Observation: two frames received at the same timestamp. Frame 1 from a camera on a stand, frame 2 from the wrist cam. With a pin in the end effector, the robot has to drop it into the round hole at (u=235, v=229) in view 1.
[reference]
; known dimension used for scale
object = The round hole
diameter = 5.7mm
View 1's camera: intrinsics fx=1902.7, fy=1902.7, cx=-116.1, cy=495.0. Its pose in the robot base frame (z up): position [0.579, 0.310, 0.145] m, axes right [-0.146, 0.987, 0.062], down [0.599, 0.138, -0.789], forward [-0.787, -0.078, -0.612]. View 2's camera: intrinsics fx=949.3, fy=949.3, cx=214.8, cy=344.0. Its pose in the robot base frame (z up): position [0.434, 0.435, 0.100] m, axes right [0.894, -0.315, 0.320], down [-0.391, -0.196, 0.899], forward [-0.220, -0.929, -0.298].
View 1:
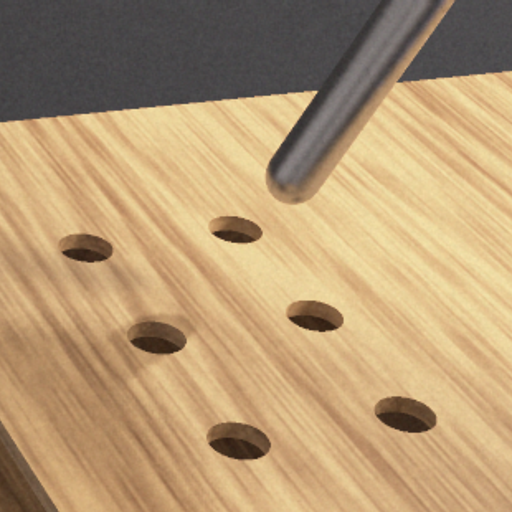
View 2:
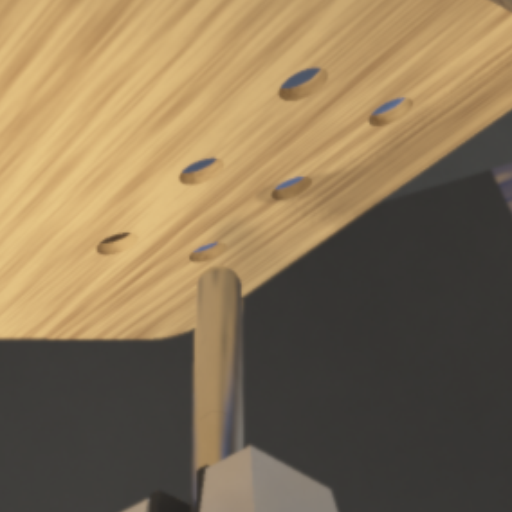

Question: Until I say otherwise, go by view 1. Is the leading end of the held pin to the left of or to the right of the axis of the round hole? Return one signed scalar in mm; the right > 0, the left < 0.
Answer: 4
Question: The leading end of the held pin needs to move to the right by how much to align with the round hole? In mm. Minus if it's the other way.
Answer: -4
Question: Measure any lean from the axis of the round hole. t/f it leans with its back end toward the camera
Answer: false
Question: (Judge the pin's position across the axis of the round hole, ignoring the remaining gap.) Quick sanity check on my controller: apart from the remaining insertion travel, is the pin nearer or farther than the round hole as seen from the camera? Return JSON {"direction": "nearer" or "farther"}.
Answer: {"direction": "nearer"}
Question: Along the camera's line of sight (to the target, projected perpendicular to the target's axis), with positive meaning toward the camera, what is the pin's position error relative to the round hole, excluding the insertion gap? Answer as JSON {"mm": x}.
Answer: {"mm": 12}
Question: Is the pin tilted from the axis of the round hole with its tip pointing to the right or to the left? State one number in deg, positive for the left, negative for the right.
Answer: 23.2
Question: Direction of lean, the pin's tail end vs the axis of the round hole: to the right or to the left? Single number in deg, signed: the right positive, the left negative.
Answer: 23.2
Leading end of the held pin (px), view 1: [277, 199]
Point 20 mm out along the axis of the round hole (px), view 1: [270, 51]
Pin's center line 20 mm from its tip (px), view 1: [404, 19]
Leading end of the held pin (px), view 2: [219, 271]
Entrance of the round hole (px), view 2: [117, 243]
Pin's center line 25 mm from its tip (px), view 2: [217, 447]
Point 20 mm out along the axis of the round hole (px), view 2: [163, 383]
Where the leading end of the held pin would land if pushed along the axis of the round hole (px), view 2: [192, 199]
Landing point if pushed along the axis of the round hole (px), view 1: [258, 291]
